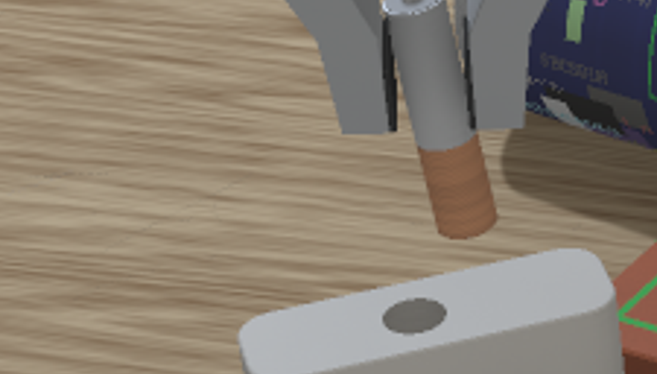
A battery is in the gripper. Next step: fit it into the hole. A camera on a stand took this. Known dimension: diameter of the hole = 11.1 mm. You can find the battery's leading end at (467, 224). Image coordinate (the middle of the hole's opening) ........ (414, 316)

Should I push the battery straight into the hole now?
No. Tilt the battery's top 5° right, pivoting on its bottom. Shift the battery 11.1 mm left and 2.9 mm away from the camera. Then slide it straight in.
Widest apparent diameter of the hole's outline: 64 px
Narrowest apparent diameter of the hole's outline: 35 px
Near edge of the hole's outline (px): (416, 333)
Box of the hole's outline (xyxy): [382, 298, 446, 334]
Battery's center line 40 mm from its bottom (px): (417, 19)
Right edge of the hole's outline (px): (446, 311)
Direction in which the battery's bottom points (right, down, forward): [0.16, 0.85, 0.49]
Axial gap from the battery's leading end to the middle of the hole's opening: 18.7 mm
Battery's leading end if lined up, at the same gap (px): (401, 224)
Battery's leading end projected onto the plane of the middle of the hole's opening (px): (479, 316)
